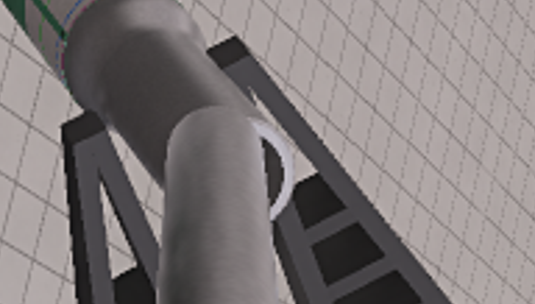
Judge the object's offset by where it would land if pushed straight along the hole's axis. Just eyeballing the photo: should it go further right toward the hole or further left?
It should go further right.
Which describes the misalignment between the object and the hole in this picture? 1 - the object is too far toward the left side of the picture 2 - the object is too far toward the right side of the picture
1
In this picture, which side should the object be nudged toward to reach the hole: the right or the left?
It should be nudged toward the right.
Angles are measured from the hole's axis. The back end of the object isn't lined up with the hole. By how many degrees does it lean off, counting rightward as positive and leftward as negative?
-16.5°
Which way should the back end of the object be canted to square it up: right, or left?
It should be canted right.
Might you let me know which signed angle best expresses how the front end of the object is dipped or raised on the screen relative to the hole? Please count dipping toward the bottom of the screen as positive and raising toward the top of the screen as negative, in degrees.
+8.0°
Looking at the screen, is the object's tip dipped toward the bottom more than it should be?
Yes
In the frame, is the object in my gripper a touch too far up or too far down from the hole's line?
up
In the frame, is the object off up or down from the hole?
up
